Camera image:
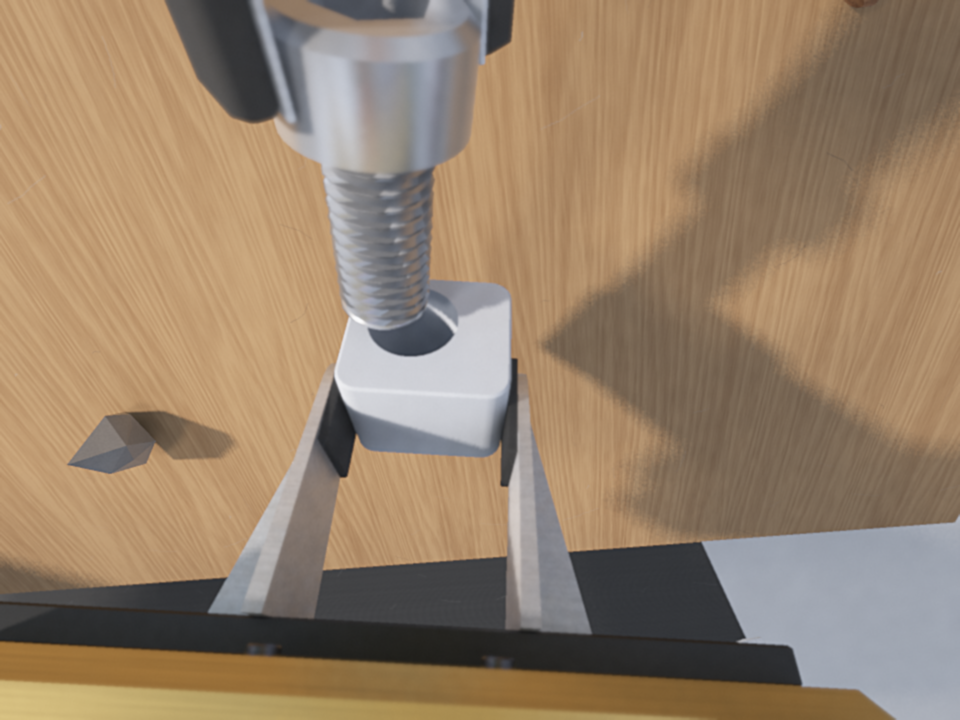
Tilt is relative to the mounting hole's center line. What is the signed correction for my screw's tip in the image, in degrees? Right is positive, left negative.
5°
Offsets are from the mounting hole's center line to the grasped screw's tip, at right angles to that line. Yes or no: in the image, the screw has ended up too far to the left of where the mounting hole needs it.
Yes
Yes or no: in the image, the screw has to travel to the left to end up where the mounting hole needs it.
No
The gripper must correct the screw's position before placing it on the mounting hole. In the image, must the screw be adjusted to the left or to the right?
To the right
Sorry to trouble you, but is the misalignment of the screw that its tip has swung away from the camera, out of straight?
No
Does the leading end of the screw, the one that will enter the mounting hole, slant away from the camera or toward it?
toward
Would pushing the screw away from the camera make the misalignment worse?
Yes
